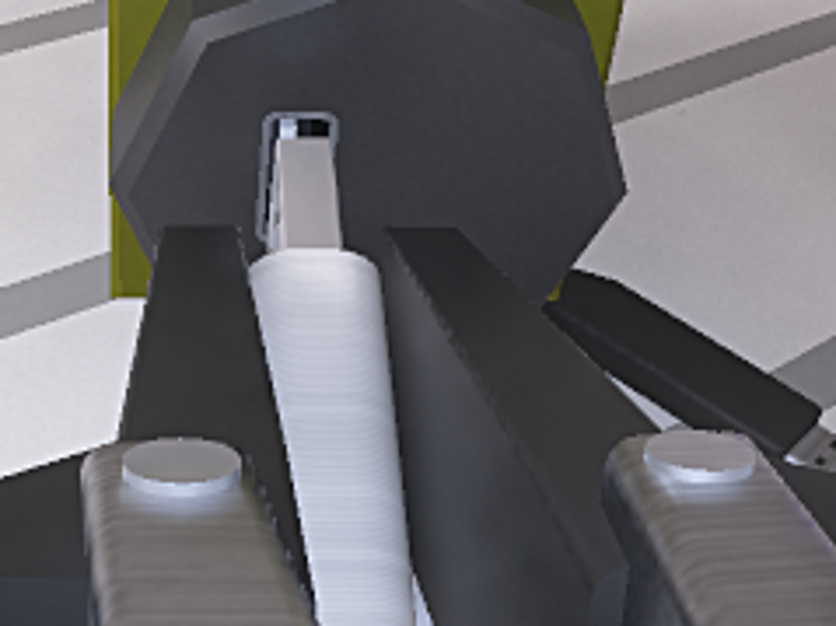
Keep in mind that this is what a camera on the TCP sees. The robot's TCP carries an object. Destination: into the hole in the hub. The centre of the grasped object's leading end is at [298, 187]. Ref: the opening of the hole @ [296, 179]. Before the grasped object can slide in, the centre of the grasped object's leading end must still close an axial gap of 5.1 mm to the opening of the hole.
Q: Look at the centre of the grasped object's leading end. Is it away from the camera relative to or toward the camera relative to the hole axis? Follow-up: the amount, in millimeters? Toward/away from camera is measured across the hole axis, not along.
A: Toward, 2.9 mm
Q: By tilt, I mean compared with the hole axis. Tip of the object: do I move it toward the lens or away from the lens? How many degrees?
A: Away from the lens, 12°
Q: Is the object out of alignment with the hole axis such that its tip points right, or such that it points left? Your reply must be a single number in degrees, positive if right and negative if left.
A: 2
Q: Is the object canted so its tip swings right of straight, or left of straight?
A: Right
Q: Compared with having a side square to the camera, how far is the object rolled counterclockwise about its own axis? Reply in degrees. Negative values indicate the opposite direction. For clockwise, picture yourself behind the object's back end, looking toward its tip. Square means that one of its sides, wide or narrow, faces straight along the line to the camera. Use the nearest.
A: -7
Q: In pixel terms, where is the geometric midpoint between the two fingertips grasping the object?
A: [307, 345]
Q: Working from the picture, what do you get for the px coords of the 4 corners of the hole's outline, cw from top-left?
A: [271, 118], [330, 119], [318, 236], [263, 236]
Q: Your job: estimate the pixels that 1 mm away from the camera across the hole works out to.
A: 9.4
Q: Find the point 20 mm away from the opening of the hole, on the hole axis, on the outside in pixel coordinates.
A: [314, 335]
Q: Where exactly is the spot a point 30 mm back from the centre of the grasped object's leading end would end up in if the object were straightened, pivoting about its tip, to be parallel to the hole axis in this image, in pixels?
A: [330, 456]
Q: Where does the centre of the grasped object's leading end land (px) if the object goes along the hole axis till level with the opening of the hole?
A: [294, 151]
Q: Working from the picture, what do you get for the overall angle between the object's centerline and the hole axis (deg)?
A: 12 degrees
